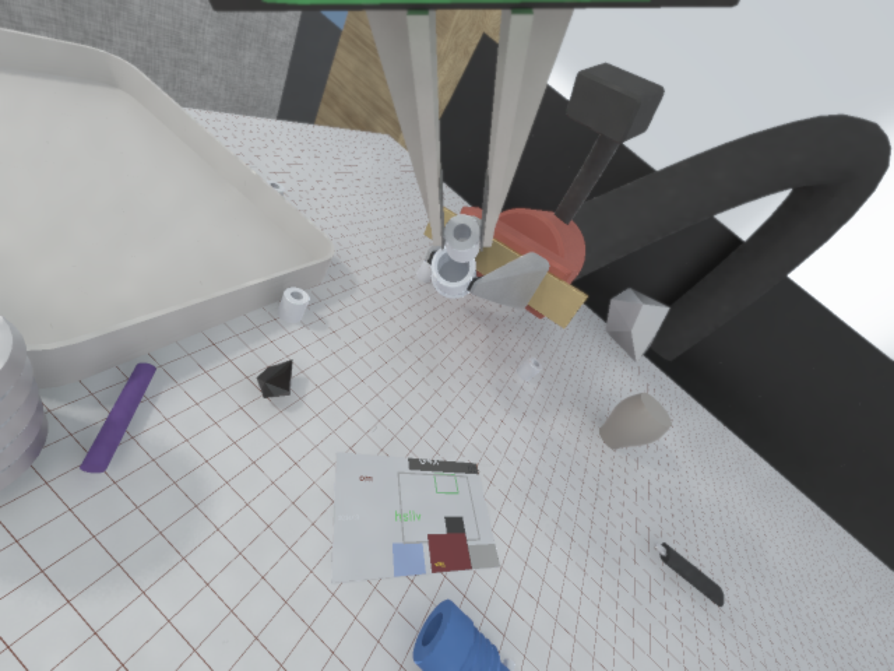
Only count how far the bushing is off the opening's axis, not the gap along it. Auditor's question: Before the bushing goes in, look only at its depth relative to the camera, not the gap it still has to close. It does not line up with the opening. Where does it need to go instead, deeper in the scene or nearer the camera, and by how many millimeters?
Nearer the camera, 1.4 mm
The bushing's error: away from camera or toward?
Away from the camera.
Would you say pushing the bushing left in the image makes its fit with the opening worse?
No
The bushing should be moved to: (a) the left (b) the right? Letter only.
a
